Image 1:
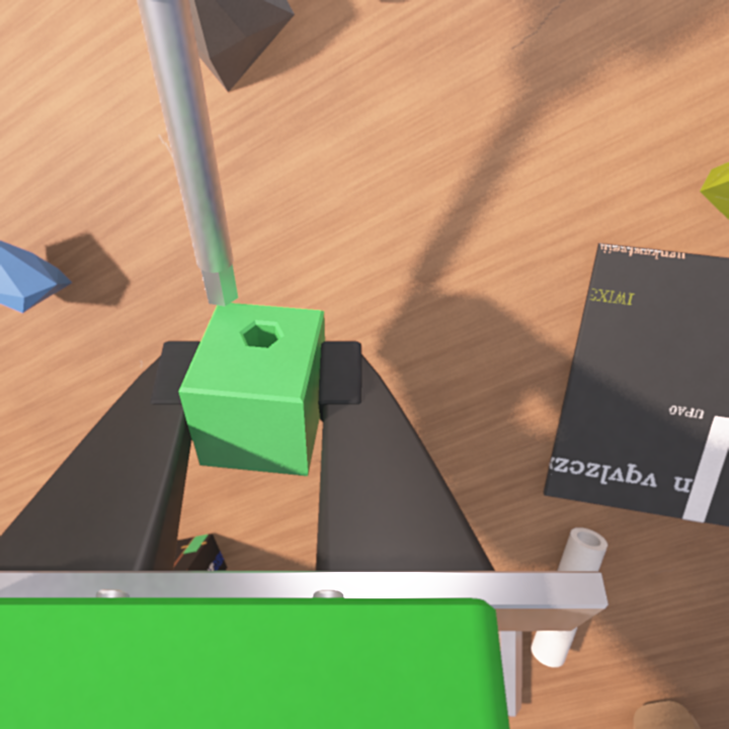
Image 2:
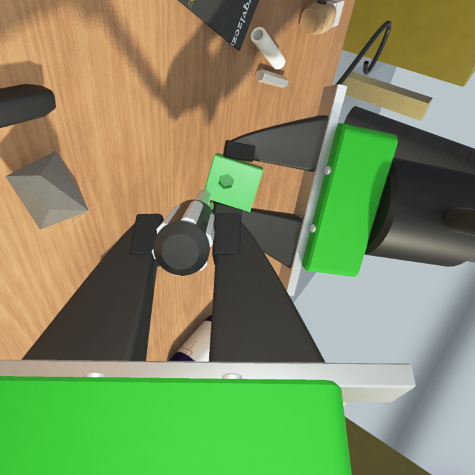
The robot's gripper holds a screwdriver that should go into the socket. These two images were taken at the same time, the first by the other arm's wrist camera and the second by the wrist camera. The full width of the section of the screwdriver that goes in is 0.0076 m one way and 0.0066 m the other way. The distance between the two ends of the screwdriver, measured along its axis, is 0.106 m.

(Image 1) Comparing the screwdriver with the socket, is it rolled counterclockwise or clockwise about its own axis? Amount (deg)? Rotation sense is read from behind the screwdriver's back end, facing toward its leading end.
clockwise, 5 degrees

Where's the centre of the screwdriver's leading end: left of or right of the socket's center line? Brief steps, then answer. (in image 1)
Leading end at (222,297), socket at (261,333)
Gap along the axis ≈ 2.0 mm
Pushed straight in, it lands at (223,303)
Its miss has a component of 32.9 px left
Scale that way ≈ 4.62 px/mm
Offset = 32.9 / 4.62 = 7.1 mm
Answer: left

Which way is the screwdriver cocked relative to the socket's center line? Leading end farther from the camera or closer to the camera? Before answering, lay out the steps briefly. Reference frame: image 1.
Leading end at (222,297)
50 mm back along its center line: (176,64)
If it were straight, that would be at (180,58)
The difference has a component of 5.2 px closer to the camera
At about 2.06 px/mm, that's 5.2 / 2.06 = 2.5 mm
Its back end leans asin(2.5 / 50) = 3° that way, so its leading end points farther from the camera
Answer: farther

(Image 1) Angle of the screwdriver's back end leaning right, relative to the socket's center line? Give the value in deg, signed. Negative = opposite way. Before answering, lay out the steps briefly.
Leading end at (222,297)
50 mm back along its center line: (176,64)
If it were straight, that would be at (180,58)
The difference has a component of 4.6 px left
At about 6.27 px/mm, that's 4.6 / 6.27 = 0.7 mm
Its back end leans asin(0.7 / 50) = 1° that way, so its leading end points right
Answer: -1

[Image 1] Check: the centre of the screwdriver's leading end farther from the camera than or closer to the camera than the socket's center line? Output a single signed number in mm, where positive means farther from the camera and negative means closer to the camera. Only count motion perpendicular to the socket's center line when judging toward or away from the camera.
11.9

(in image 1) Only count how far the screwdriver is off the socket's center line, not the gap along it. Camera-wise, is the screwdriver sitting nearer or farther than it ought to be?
farther
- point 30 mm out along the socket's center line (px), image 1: (245,208)
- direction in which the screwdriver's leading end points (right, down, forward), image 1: [-0.02, 0.68, 0.73]
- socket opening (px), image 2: (225,181)
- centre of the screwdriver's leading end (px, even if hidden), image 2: (204,195)
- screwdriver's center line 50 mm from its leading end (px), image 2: (196,213)
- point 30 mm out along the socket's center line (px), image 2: (221,188)
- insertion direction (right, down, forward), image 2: [0.04, -0.24, 0.97]
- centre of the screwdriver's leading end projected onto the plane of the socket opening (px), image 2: (204,194)
